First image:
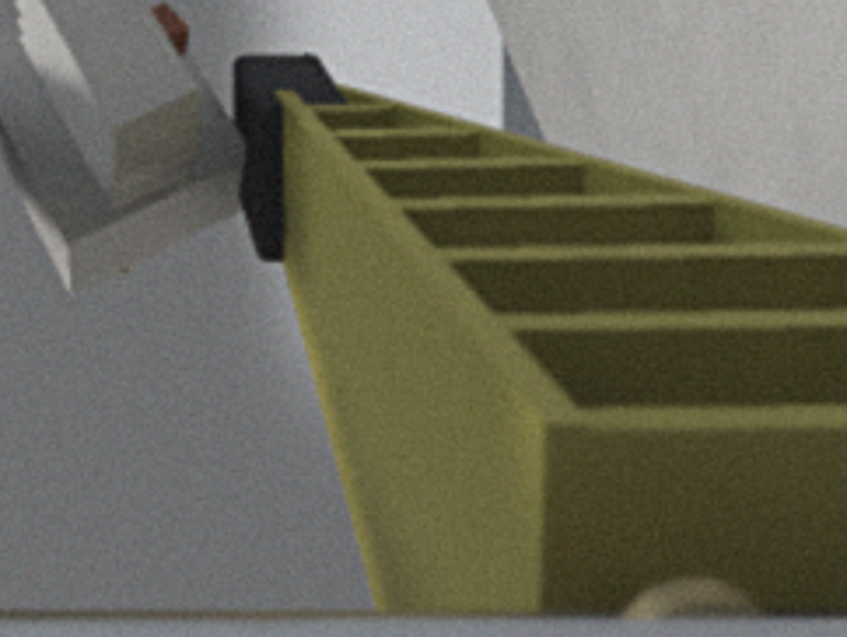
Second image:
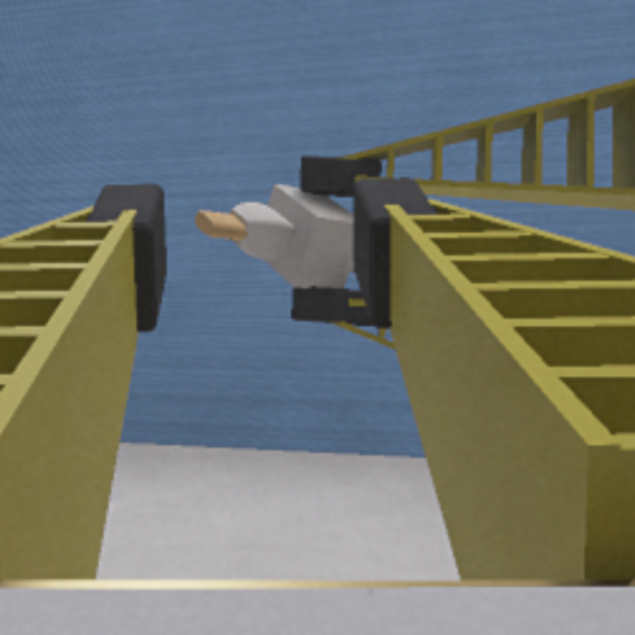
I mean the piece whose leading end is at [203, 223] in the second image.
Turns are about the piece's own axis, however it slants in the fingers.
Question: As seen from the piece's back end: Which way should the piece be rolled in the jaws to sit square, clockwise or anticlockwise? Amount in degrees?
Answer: 25.8° clockwise
